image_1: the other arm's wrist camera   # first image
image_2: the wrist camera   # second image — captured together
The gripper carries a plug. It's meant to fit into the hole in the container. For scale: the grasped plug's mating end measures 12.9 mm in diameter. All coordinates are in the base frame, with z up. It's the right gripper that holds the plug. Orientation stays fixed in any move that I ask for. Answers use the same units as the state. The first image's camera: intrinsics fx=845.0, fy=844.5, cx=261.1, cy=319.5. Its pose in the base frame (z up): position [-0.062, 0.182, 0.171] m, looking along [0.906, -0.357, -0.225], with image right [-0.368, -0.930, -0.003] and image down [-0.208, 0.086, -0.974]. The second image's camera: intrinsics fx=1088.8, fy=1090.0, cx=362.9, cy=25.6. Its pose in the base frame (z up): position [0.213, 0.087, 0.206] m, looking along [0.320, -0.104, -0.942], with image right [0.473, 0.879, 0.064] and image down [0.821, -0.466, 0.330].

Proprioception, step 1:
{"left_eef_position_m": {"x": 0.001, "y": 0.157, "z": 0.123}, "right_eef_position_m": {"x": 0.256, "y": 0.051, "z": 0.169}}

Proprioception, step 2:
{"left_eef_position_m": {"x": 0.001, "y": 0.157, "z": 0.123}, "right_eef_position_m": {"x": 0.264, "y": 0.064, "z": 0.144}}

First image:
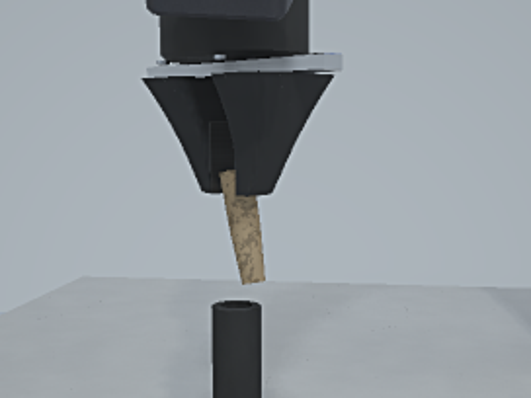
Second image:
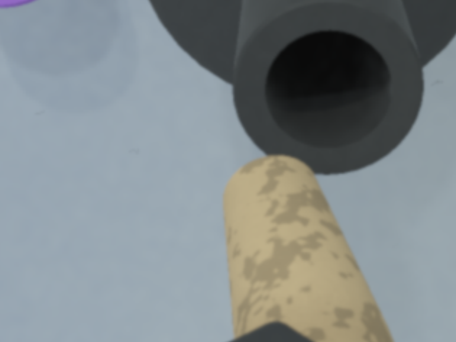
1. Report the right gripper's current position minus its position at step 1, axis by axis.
{"x": 0.008, "y": 0.013, "z": -0.025}
